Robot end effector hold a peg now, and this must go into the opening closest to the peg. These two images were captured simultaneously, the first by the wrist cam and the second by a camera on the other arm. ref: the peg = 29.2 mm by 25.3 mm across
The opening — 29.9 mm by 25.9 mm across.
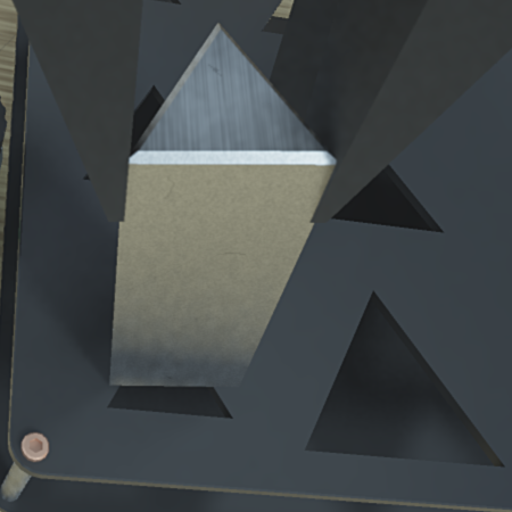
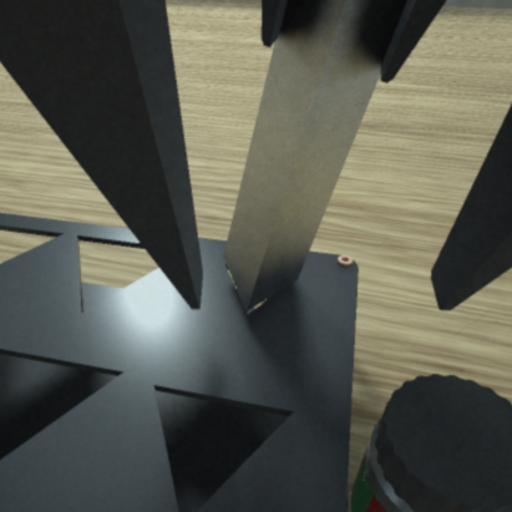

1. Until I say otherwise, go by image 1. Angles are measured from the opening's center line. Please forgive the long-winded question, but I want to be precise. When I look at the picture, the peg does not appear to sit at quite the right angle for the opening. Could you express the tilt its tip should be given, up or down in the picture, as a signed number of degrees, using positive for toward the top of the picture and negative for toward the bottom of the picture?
-2°
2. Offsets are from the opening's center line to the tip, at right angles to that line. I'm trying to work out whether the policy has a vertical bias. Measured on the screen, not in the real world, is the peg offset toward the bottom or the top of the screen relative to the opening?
Top
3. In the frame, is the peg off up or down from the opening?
up
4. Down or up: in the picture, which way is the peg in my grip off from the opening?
up
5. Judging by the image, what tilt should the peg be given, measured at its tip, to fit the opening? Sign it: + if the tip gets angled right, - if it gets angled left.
-13°
